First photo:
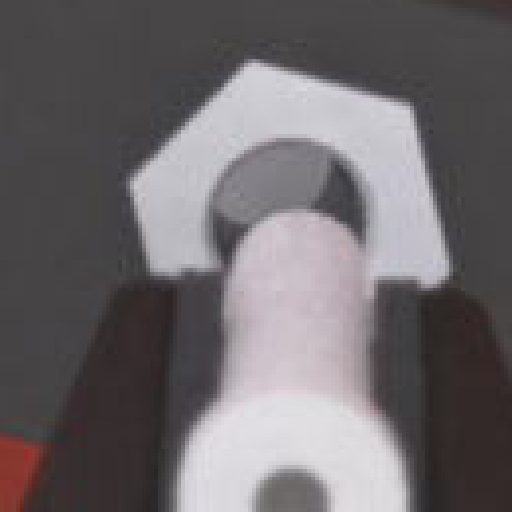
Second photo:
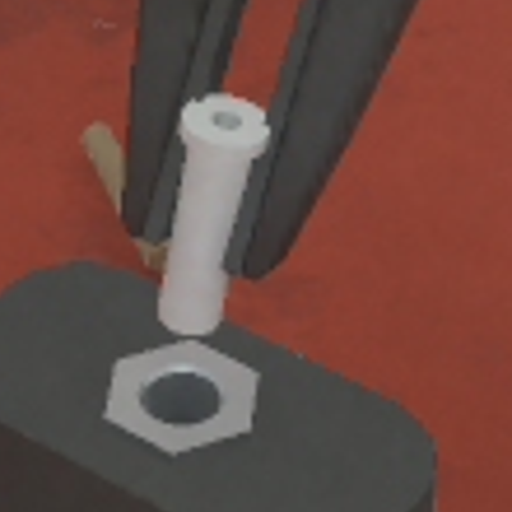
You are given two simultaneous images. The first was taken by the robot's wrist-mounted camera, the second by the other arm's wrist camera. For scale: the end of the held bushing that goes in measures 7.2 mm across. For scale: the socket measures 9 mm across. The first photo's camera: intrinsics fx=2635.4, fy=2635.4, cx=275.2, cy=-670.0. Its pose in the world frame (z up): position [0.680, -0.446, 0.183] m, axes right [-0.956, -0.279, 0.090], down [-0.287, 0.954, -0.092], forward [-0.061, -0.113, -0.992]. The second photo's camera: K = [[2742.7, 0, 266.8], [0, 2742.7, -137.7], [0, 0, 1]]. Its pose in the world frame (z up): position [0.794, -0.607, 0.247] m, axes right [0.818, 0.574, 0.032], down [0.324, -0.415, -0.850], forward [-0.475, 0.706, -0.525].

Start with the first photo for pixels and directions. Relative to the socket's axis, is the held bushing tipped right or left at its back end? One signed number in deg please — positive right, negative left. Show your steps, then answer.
Tip at (300, 278)
20 mm back along its center line: (294, 438)
If it were straight, that would be at (344, 396)
The difference has a component of 49.4 px left
At about 22.09 px/mm, that's 49.4 / 22.09 = 2.2 mm
Its back end leans asin(2.2 / 20) = 6° that way, so its tip points right
=> -6

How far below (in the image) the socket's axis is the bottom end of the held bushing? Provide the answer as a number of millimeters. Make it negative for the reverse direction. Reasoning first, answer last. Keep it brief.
Tip at (300, 278), socket at (290, 227)
Gap along the axis ≈ 12.7 mm
Pushed straight in, it lands at (278, 220)
Its miss has a component of 7.3 px up in the image
Scale that way ≈ 17.91 px/mm
Offset = 7.3 / 17.91 = 0.4 mm
=> -0.4

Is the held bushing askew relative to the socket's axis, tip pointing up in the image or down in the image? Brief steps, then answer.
Tip at (300, 278)
20 mm back along its center line: (294, 438)
If it were straight, that would be at (344, 396)
The difference has a component of 42.3 px down in the image
At about 22.96 px/mm, that's 42.3 / 22.96 = 1.8 mm
Its back end leans asin(1.8 / 20) = 5° that way, so its tip points up in the image
=> Up
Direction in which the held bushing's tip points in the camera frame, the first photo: [0.02, 0.00, 1.00]
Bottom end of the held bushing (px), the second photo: (188, 314)
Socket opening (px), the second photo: (182, 394)
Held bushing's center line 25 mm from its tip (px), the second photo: (224, 133)
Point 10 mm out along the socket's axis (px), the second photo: (183, 328)
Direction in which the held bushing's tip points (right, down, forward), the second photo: [-0.17, 0.86, 0.47]
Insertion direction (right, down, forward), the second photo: [-0.03, 0.85, 0.53]
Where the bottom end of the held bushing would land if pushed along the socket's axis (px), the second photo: (186, 398)

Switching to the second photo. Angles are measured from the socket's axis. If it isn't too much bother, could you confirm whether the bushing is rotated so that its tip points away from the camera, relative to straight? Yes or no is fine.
No

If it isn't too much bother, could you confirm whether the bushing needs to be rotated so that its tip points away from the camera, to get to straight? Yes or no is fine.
Yes

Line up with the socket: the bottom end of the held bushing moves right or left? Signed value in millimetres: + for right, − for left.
-0.6
